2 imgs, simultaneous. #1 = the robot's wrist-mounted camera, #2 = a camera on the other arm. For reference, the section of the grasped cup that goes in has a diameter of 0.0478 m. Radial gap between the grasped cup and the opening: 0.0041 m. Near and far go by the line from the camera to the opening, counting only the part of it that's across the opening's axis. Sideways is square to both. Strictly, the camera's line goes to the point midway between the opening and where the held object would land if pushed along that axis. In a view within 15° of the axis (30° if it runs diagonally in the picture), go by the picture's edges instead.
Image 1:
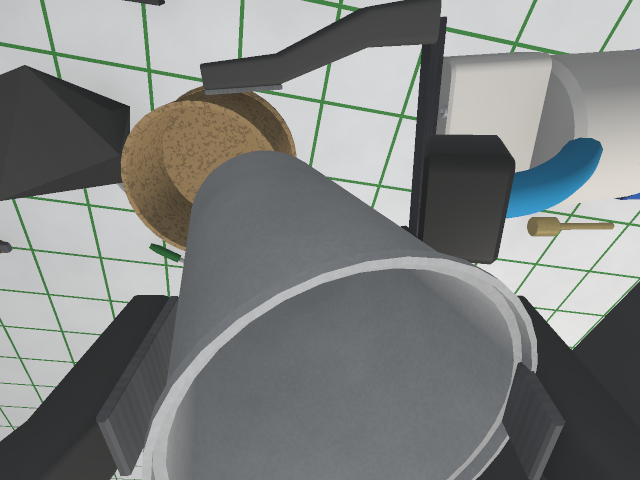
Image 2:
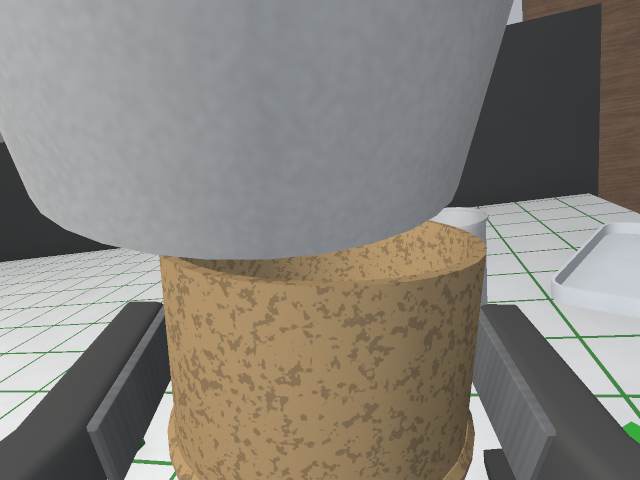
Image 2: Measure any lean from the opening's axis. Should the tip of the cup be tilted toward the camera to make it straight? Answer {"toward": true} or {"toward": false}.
{"toward": true}
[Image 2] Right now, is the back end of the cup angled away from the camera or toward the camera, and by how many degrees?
Toward the camera, 18 degrees
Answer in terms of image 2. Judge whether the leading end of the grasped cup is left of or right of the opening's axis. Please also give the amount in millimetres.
left, 9.4 mm
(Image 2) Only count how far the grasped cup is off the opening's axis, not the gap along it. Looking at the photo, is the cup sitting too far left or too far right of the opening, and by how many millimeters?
Too far left, 9.4 mm
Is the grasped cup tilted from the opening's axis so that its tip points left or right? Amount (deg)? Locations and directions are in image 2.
left, 1°
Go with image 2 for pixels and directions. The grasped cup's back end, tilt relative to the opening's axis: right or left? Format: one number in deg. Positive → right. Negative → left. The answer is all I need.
+1
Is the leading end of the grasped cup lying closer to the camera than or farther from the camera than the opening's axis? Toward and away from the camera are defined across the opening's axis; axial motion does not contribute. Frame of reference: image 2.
closer
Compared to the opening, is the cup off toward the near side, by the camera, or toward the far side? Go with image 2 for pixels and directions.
Toward the near side, 23.5 mm.
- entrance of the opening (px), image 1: [203, 186]
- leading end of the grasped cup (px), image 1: [265, 221]
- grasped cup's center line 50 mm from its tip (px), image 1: [302, 302]
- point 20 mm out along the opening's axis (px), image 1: [185, 208]
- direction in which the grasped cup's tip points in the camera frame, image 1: [-0.29, -0.40, 0.87]
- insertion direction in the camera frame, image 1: [0.02, -0.47, 0.88]
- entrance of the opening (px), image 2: [322, 233]
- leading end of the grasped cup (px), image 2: [259, 151]
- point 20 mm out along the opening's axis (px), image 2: [322, 127]
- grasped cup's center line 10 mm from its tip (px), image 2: [256, 64]
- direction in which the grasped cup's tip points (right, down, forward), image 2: [-0.04, 0.85, 0.52]
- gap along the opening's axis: 15.6 mm
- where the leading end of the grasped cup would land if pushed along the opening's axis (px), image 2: [263, 271]
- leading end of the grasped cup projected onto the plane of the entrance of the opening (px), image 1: [271, 204]
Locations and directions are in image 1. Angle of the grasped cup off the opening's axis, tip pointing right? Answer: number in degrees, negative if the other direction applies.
-13
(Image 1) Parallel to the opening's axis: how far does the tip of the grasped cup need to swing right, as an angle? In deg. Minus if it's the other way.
+13
